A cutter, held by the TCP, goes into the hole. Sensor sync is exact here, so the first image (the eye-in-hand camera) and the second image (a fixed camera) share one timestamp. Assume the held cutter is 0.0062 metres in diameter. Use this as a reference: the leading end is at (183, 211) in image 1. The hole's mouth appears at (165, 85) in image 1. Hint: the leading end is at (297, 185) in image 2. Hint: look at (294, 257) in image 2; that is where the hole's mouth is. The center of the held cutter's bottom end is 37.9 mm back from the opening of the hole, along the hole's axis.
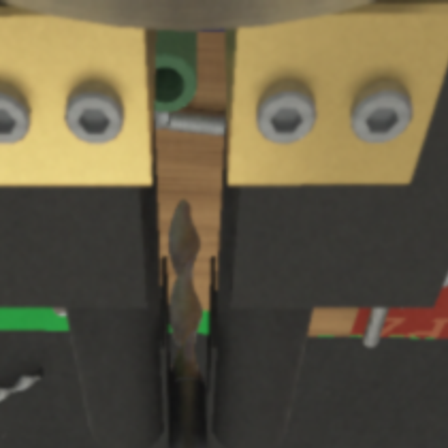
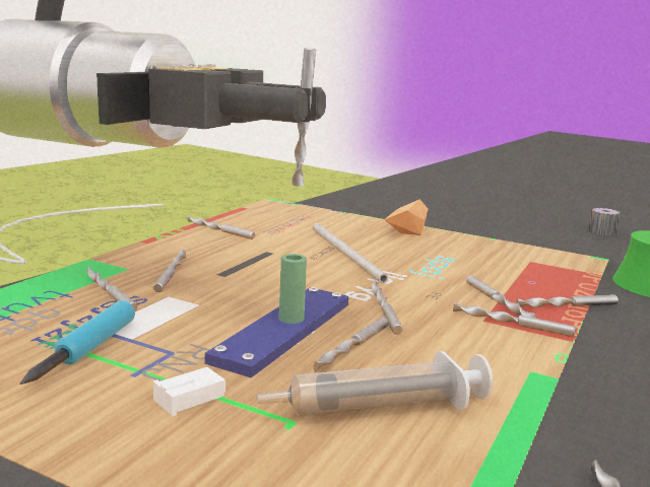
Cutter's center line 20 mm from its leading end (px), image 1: (185, 298)
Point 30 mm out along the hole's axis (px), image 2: (296, 202)
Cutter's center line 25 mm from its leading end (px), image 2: (301, 137)
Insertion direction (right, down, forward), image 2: [-0.05, 0.96, 0.29]
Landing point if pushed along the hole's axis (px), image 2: (294, 254)
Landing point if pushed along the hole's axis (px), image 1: (185, 75)
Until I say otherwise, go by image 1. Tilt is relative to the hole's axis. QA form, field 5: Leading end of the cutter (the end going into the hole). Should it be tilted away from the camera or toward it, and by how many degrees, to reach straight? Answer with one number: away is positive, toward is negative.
2°
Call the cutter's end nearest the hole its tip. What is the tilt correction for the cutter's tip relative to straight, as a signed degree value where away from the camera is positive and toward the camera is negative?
+2°
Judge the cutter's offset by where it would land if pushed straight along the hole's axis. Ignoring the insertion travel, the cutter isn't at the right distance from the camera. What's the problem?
It's too close to the camera.
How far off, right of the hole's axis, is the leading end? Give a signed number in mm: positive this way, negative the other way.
+4
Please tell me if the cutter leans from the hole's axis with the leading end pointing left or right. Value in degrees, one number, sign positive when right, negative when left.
-1
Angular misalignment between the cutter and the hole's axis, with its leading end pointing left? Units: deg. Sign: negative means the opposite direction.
+1
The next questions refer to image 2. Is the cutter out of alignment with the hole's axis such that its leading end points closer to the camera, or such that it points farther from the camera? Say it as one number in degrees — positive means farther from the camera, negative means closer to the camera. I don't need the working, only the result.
0
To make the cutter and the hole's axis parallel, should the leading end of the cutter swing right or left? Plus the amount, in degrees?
3° right
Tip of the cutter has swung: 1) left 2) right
1
